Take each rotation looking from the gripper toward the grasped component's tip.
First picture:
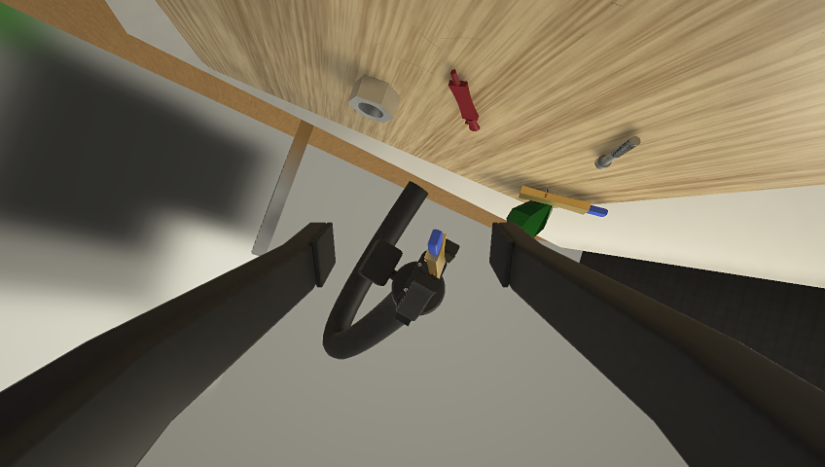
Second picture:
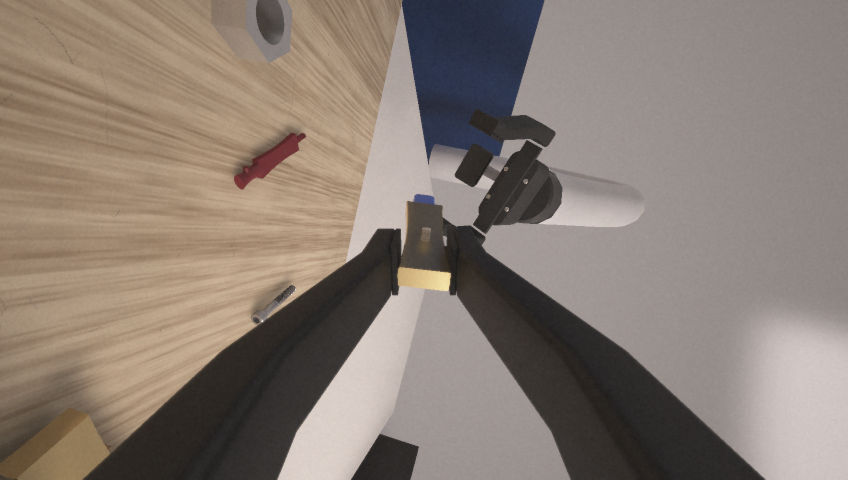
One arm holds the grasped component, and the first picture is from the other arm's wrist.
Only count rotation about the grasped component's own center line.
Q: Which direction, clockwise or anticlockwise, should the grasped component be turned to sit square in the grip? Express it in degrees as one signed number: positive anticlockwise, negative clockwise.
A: 8
